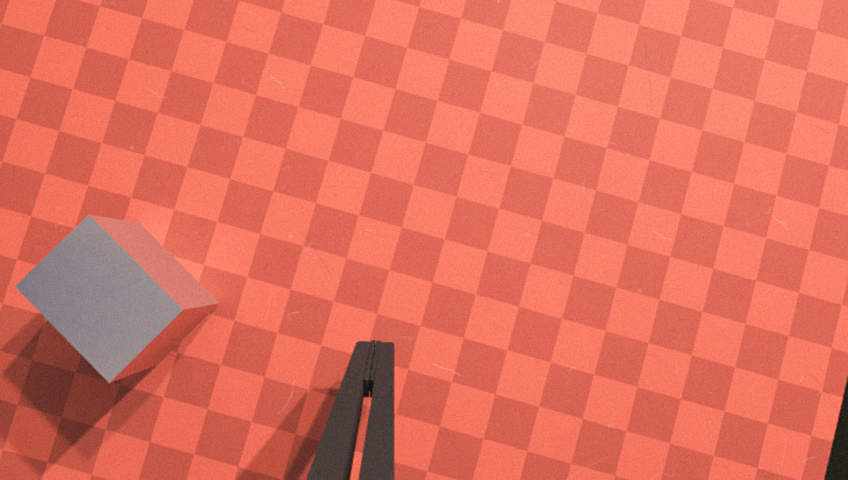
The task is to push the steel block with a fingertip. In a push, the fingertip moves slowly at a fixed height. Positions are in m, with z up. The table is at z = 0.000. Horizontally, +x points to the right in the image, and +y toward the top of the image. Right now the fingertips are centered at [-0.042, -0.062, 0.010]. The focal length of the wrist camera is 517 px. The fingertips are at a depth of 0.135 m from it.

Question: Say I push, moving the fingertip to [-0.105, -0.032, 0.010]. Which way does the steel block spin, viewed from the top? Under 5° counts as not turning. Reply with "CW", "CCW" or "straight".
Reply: CCW
